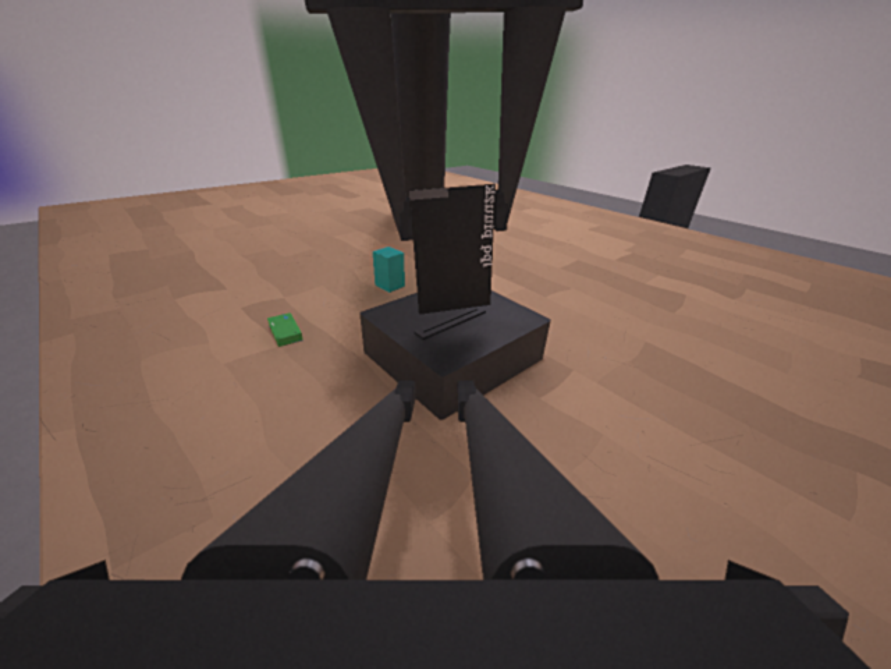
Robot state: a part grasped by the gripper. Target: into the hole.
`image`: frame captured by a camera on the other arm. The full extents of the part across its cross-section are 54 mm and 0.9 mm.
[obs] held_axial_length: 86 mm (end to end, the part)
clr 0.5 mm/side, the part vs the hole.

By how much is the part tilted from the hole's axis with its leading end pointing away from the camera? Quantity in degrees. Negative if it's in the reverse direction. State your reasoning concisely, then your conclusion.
If it were straight, the part would be seen about 61° from end-on
It's seen about 60° from end-on
Its tail end leans 61 - 60 = 1° nearer to the camera, so its leading end points further from the camera
Answer: 1
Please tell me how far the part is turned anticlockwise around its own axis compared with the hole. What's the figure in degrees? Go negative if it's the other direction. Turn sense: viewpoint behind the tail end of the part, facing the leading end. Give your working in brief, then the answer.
Across its leading end, its midline runs from (420, 314) to (488, 305)
Matched to the hole, that would run from (427, 322) to (479, 298)
So it's rolled about 29° clockwise
Answer: -29
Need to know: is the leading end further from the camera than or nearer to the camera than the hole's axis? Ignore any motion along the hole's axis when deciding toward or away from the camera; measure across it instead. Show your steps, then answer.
Leading end at (455, 309), hole at (451, 320)
Gap along the axis ≈ 12.3 mm
Pushed straight in, it lands at (454, 323)
Its miss has a component of 3.7 px nearer to the camera
Scale that way ≈ 0.68 px/mm
Offset = 3.7 / 0.68 = 5.4 mm
Answer: Nearer
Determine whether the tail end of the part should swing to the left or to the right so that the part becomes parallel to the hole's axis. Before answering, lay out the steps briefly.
Leading end at (455, 309)
50 mm back along its center line: (454, 243)
If it were straight, that would be at (458, 243)
The difference has a component of 4.4 px to the left
At about 1.51 px/mm, that's 4.4 / 1.51 = 2.9 mm
Its tail end leans asin(2.9 / 50) = 3° that way, so its leading end points to the right
Answer: Right
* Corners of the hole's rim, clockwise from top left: (423, 331), (476, 308), (478, 309), (424, 332)
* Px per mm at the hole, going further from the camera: 0.7
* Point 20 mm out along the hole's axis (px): (452, 296)
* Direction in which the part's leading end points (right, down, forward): [0.03, 0.83, 0.55]
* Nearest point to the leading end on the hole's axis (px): (452, 306)
